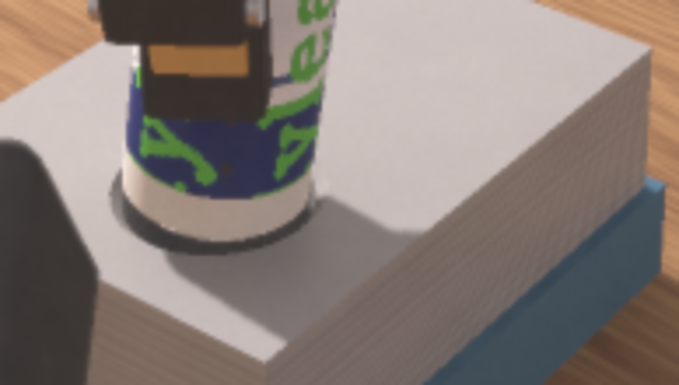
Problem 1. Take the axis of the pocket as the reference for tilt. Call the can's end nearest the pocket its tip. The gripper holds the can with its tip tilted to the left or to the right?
The tip is tilted to the left.
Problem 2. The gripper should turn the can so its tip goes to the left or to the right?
So the tip goes to the right.
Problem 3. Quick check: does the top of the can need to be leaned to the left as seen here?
Yes.
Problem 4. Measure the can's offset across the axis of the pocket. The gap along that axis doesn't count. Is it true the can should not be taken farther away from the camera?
No
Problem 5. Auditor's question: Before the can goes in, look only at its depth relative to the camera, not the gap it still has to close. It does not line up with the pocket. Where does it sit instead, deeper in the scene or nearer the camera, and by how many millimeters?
Nearer the camera, 4.6 mm
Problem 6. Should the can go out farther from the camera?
Yes
